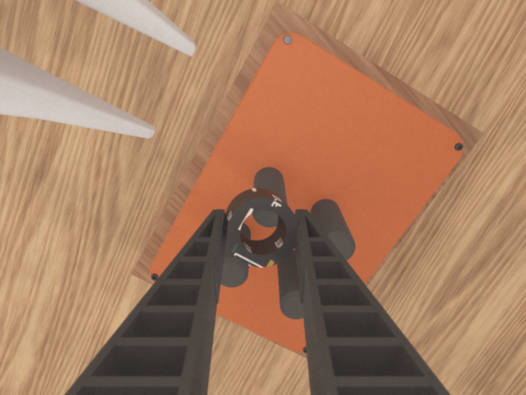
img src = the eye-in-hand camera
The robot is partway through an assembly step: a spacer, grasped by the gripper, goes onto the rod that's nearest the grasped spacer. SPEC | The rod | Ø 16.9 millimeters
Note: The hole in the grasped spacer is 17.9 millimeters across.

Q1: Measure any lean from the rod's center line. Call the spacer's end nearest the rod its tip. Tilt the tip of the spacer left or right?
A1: Right
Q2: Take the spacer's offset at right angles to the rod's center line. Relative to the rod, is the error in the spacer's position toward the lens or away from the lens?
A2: Toward the lens
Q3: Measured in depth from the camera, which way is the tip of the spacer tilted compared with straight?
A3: Away from the camera
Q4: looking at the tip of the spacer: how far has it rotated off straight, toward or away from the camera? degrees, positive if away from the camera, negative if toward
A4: +8°
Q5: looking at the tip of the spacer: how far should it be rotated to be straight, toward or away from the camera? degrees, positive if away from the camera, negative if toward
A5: -8°
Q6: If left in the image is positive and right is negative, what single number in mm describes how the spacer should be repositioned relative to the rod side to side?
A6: -6 mm
